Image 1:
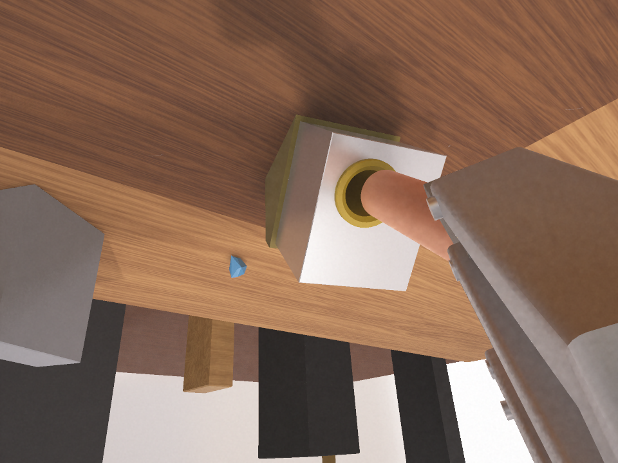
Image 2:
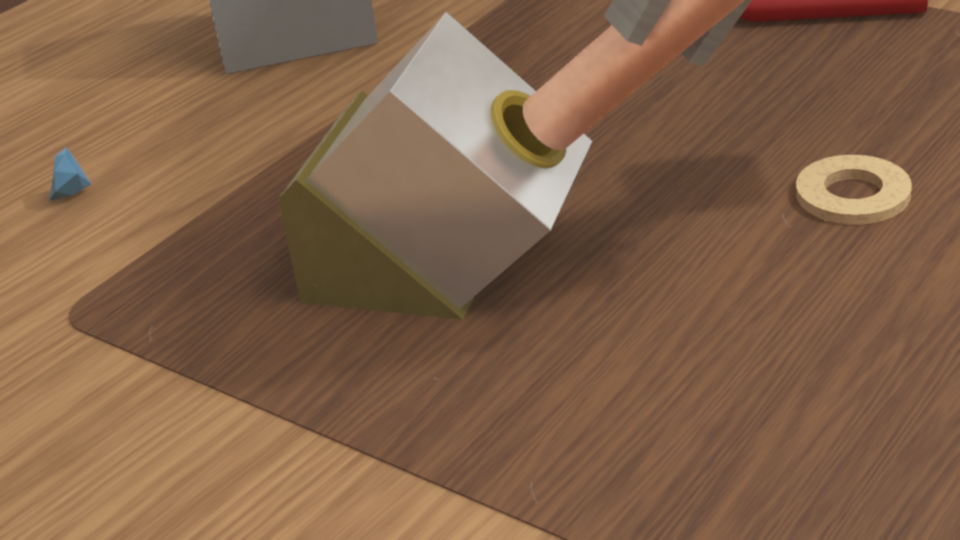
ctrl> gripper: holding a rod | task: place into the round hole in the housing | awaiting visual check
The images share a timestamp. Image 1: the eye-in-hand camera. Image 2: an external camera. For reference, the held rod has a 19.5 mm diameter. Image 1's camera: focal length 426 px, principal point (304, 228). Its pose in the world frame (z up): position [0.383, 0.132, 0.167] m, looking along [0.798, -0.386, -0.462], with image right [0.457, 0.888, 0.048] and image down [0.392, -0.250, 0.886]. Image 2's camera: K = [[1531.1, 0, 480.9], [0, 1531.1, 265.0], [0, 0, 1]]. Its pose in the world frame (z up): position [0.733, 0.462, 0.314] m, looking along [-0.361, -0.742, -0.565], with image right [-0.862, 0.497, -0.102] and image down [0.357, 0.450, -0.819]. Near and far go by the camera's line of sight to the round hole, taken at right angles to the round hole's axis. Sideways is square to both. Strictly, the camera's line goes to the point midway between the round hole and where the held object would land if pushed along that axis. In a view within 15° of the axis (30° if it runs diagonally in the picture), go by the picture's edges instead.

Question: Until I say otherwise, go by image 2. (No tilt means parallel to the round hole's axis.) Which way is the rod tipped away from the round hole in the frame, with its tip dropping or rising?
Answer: rising
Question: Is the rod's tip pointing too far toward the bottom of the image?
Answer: No
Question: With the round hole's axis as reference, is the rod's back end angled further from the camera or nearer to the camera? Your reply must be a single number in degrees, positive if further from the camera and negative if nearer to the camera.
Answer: 0
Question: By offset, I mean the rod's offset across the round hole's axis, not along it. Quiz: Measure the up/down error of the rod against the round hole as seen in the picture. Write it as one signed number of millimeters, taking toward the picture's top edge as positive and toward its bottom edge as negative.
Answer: -2.7 mm
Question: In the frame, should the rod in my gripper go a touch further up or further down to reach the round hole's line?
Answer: up
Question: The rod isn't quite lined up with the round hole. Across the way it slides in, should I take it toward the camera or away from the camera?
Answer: away
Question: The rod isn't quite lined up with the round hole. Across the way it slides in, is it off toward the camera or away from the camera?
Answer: toward
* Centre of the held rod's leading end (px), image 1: (383, 194)
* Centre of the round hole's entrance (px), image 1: (369, 194)
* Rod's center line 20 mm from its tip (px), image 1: (409, 205)
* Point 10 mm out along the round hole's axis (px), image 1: (380, 201)
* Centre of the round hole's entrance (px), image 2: (531, 126)
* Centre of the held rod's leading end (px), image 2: (546, 123)
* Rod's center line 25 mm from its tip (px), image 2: (600, 78)
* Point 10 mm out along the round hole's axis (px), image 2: (551, 107)
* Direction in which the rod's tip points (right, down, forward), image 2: [-0.62, 0.50, 0.61]
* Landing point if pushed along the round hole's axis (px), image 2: (534, 135)
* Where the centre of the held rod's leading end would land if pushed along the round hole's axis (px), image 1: (376, 190)
